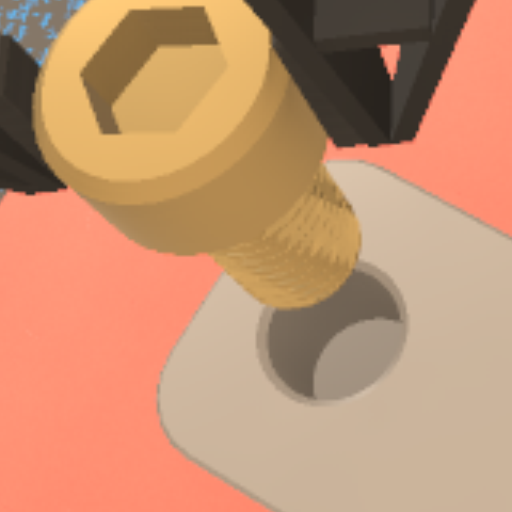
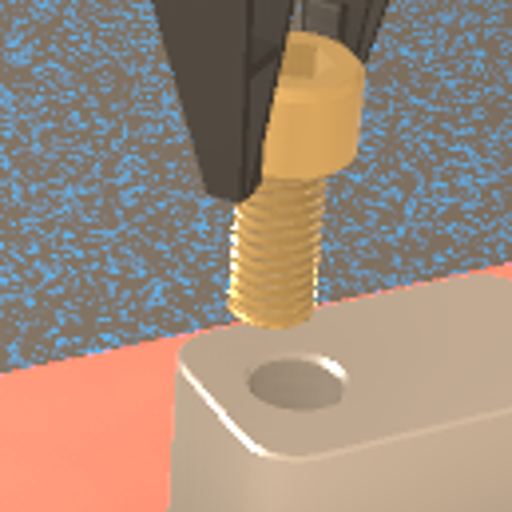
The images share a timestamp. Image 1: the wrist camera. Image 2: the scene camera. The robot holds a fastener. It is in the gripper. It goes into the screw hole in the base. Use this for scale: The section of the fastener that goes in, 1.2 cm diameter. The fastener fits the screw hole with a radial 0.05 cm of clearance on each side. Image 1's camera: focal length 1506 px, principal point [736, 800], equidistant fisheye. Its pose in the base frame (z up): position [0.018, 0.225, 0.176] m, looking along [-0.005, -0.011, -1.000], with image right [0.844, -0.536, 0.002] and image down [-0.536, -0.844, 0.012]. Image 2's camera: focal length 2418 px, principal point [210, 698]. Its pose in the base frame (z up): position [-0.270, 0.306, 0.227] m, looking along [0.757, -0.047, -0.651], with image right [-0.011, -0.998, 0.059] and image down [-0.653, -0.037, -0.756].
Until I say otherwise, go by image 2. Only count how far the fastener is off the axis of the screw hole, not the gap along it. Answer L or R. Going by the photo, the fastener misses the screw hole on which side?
L

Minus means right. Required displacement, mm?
-4.4 mm

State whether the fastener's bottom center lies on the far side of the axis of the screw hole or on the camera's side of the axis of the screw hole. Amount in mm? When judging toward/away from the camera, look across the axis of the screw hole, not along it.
far side, 1.6 mm

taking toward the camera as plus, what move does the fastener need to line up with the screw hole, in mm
+1.6 mm
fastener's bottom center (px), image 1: [298, 248]
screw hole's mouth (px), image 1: [331, 330]
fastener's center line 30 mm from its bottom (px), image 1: [182, 106]
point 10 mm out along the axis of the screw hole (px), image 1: [301, 298]
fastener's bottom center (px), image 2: [270, 307]
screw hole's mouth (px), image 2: [296, 380]
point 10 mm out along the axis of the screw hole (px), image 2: [302, 317]
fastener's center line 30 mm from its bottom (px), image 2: [288, 103]
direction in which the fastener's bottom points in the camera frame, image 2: [-0.06, 0.76, 0.65]
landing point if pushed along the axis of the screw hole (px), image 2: [265, 370]
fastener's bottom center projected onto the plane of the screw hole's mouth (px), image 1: [327, 284]

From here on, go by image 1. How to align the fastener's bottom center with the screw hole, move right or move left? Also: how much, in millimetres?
right, 0.6 mm
